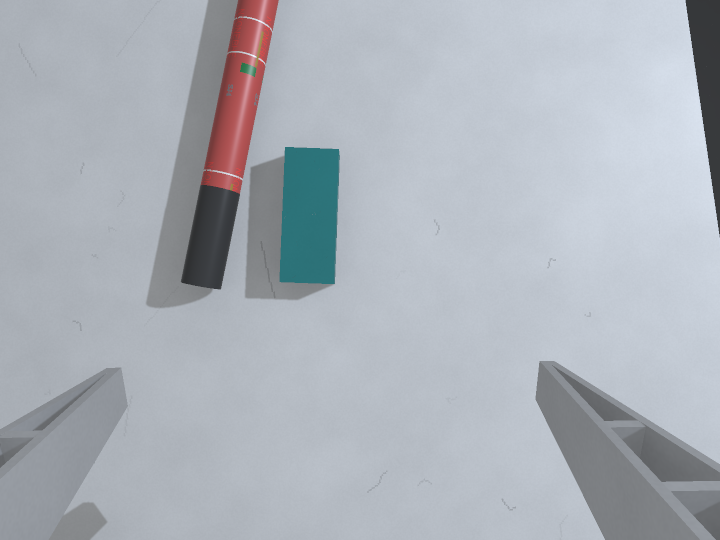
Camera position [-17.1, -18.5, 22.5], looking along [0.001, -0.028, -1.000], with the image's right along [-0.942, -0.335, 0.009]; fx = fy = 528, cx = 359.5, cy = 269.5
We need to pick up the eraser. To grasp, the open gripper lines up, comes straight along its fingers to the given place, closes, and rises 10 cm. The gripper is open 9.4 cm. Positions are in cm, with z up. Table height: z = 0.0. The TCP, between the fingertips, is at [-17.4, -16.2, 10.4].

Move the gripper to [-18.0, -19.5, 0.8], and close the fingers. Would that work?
No
